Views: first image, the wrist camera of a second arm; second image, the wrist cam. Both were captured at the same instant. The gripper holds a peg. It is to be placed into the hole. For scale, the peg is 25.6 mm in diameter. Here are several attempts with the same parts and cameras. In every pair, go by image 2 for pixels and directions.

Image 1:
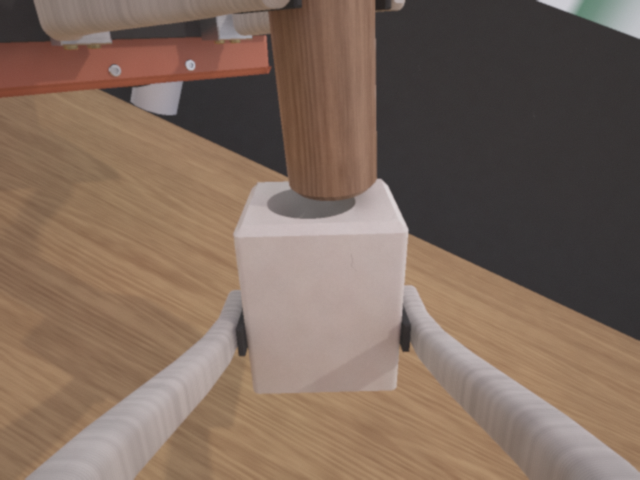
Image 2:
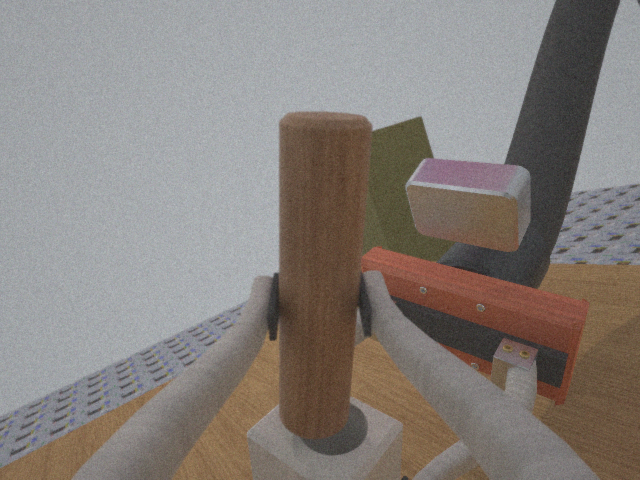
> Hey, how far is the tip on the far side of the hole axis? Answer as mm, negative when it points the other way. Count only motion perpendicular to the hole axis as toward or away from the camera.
+1.9

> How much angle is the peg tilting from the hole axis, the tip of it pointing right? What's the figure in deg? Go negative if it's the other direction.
-4
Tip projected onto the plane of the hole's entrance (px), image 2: [314, 422]
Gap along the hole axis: 3.5 mm

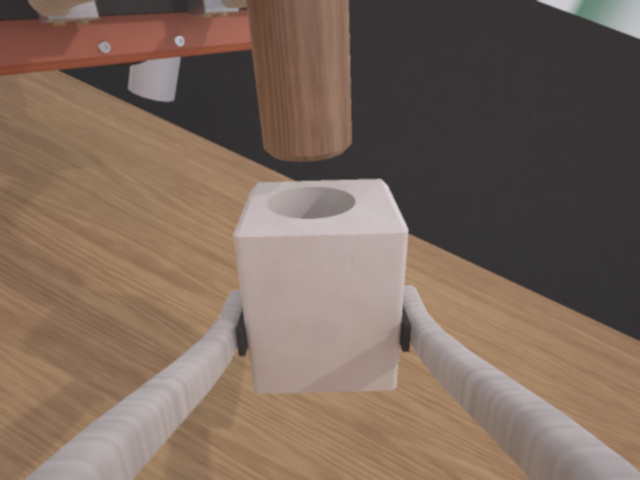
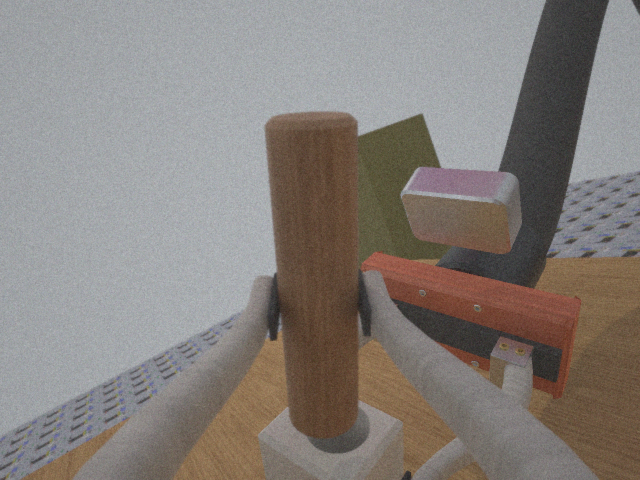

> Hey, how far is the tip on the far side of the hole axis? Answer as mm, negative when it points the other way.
-6.3

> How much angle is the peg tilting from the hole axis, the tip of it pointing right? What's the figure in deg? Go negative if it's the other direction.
-3
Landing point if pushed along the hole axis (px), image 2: [326, 439]
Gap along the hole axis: 13.0 mm

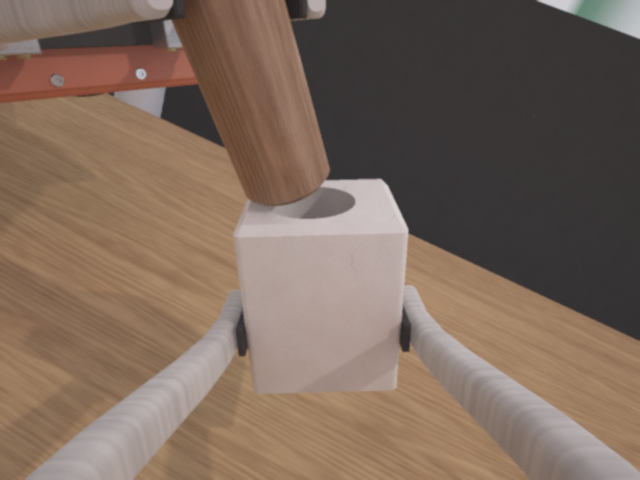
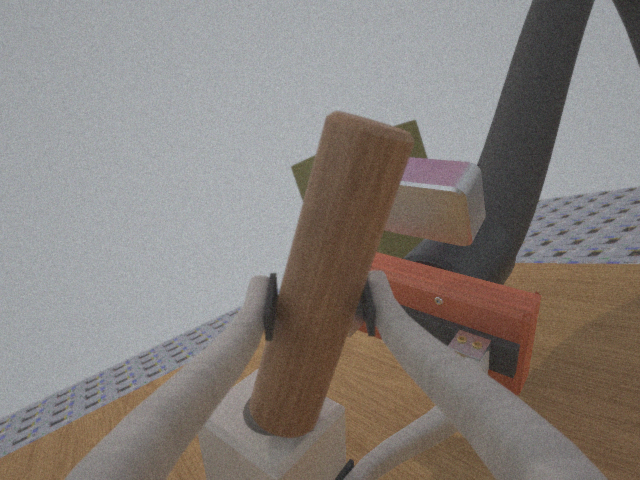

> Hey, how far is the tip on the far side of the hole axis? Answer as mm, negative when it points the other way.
-7.0

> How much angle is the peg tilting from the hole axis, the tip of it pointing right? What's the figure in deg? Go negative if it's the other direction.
-17
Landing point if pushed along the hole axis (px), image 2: [283, 421]
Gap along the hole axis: 4.2 mm

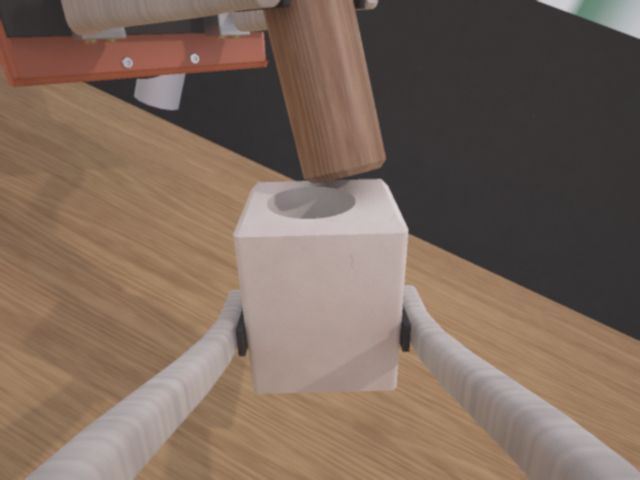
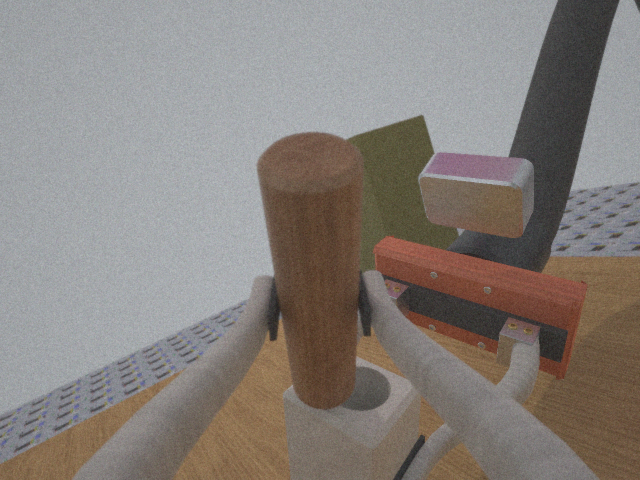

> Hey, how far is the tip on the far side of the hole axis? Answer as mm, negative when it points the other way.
-1.5

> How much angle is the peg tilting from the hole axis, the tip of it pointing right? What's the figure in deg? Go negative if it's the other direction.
0
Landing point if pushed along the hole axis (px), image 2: [324, 389]
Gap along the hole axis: 4.5 mm

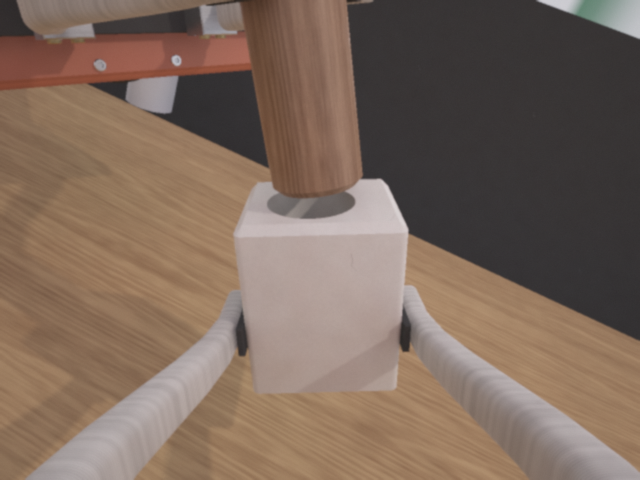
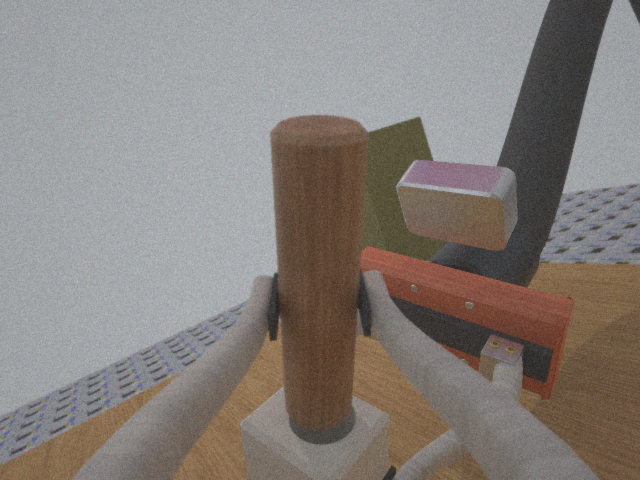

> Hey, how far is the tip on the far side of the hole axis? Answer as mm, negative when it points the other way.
+1.8

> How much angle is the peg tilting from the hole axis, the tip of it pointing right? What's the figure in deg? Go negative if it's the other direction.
-2
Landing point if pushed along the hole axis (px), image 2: [318, 413]
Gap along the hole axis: 4.7 mm

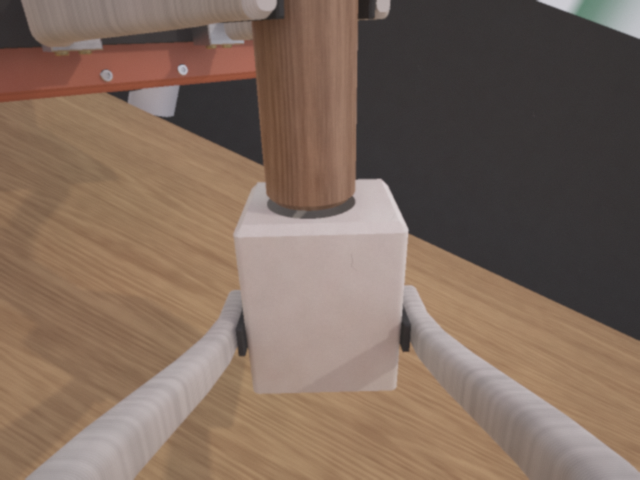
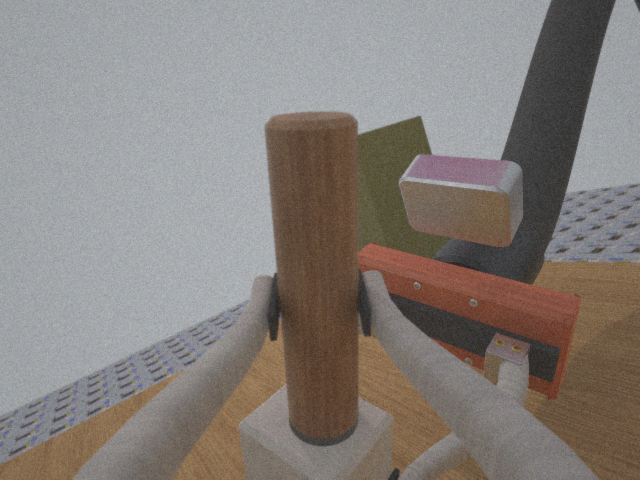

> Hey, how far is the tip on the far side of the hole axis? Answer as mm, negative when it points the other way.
0.0

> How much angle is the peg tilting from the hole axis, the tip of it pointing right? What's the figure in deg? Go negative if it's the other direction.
0
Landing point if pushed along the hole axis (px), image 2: [323, 417]
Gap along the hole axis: 1.5 mm
